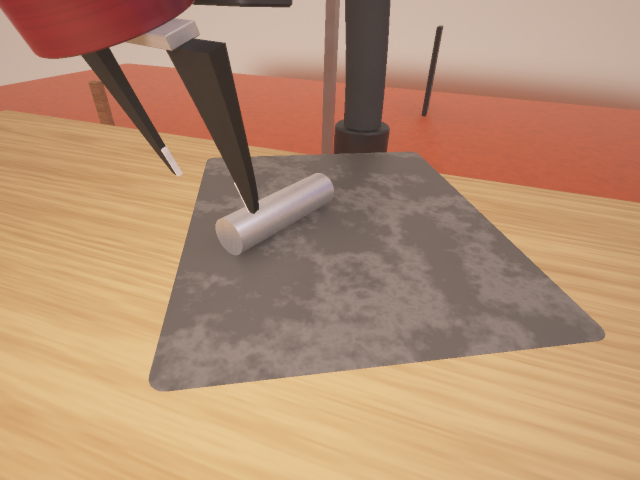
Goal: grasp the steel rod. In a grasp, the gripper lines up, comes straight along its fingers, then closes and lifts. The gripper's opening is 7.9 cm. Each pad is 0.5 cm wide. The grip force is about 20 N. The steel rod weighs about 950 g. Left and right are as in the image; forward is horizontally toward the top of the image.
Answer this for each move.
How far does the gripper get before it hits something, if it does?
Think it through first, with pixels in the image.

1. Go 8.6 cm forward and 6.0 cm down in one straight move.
Path of the gripper's tip: [212, 191] to [242, 207]
Height above the table: 7.7 cm to 1.7 cm
After 9.0 cm, a finger hits the steel rod at [266, 221].
Answer: About 9.0 cm
